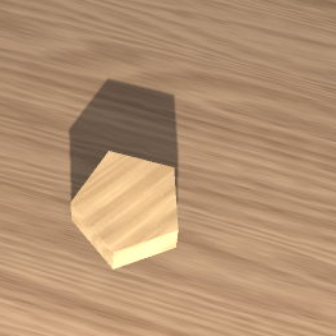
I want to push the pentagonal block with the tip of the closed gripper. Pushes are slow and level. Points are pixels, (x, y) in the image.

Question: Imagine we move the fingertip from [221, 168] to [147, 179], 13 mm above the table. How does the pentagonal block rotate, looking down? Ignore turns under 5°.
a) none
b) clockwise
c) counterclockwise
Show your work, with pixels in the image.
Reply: In the image, it goes mostly left.
The center of mass is at [128, 209].
The push's line passes above the center of mass.
Pushing left, above the center of mass, turns it counterclockwise.
Answer: c
